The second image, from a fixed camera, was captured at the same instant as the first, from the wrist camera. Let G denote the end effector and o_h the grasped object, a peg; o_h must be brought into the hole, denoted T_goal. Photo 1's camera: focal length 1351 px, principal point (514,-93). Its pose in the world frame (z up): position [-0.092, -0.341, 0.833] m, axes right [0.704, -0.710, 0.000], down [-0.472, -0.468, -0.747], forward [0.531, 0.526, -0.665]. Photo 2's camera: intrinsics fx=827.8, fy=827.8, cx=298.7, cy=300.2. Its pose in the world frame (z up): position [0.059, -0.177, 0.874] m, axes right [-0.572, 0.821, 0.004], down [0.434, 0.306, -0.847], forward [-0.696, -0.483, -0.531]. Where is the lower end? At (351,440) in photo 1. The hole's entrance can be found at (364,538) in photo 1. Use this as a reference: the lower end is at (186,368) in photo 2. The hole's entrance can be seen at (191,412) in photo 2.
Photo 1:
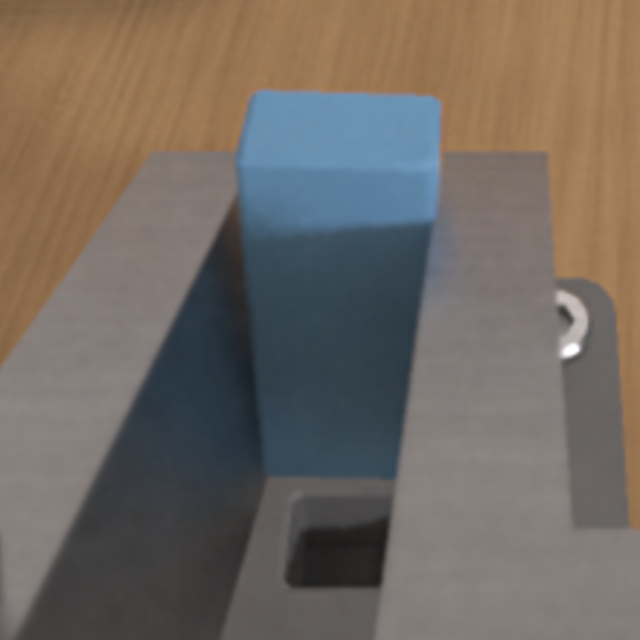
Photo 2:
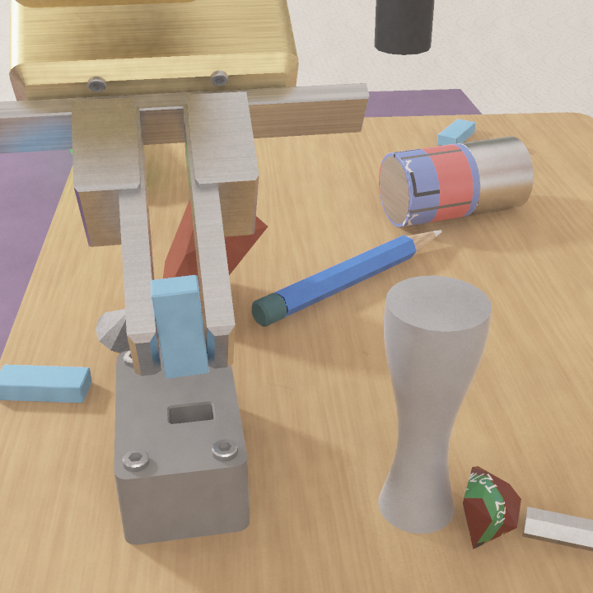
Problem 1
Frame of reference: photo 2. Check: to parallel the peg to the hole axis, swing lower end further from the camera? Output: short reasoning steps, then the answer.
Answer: If it were straight, the peg would be seen about 54° from end-on
It's seen about 44° from end-on
Its top leans 54 - 44 = 10° nearer to the camera, so its lower end points further from the camera
So: no

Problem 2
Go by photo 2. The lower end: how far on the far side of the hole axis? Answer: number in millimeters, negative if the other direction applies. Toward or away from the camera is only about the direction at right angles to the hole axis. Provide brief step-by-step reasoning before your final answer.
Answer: Photo 2: lower end at (186,368), hole at (191,412)
Photo 1: lower end at (351,440), hole at (364,538)
Let g be the gap along the axis, d the offset away from photo 2's camera, and s the offset to the right in photo 2
s ≈ -0.2 mm
In photo 2 it looks 11.6 mm out along the axis: 0.77 g + 0.63 d = 11.6
In photo 1 it looks 6.2 mm out along the axis: 0.41 g - 0.88 d + 0.23 s = 6.2
Solving: g = 15.1 mm, d = -0.1 mm
So: -0.1

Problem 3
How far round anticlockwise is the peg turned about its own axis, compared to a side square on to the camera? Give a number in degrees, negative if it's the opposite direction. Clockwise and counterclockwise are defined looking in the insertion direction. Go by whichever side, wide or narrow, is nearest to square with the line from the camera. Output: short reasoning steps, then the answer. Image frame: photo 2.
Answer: Across its lower end, its midline runs from (166,370) to (206,365)
Square to the camera, that would run from (166,371) to (206,364)
So it's rolled about 2° clockwise
So: -2

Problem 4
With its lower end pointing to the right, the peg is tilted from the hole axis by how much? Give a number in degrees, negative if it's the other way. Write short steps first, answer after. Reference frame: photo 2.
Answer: Lower end at (186,368)
20 mm back along its center line: (178,312)
If it were straight, that would be at (181,303)
The difference has a component of 3.4 px to the left
At about 4.07 px/mm, that's 3.4 / 4.07 = 0.8 mm
Its top leans asin(0.8 / 20) = 2° that way, so its lower end points to the right
So: +2
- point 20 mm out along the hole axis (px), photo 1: (342,407)
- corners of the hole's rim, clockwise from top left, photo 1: (292,493), (443,493), (440,585), (281,585)
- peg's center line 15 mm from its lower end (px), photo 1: (346,290)
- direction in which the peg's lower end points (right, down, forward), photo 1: [-0.04, 0.85, 0.53]
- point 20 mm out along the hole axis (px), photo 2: (186,352)
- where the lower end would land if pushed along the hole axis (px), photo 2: (190,412)
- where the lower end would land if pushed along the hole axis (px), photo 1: (367,536)
